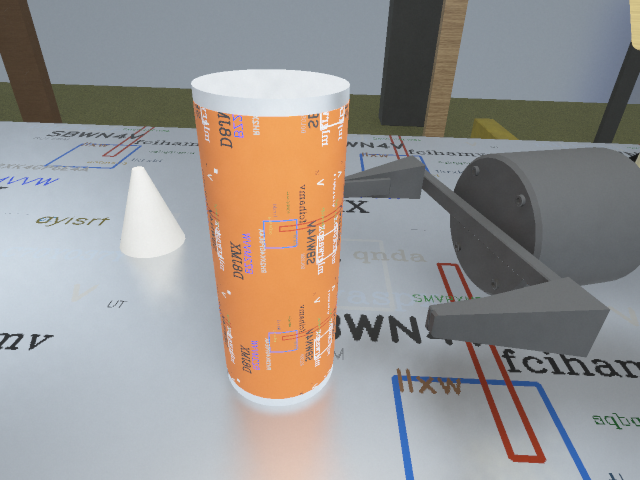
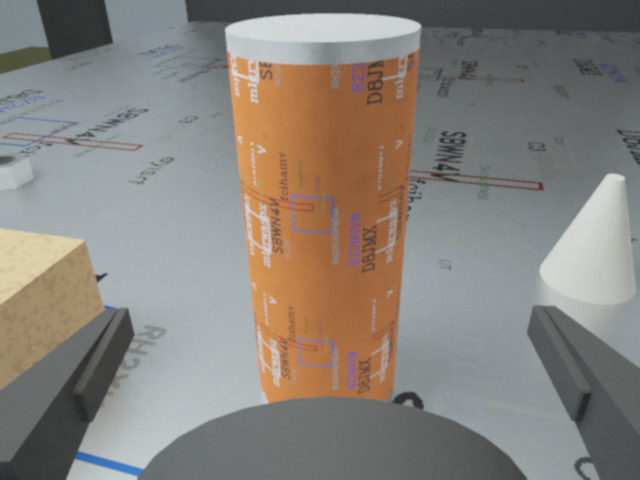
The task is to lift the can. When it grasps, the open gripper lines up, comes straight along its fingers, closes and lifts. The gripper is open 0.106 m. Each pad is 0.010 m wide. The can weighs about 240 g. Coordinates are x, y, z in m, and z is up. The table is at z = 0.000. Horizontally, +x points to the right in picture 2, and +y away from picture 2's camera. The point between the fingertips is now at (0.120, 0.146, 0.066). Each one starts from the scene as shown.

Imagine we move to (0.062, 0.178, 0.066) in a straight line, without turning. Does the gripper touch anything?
Yes

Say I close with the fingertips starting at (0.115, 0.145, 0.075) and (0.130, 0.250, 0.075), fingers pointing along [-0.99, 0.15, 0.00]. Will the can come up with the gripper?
Yes.
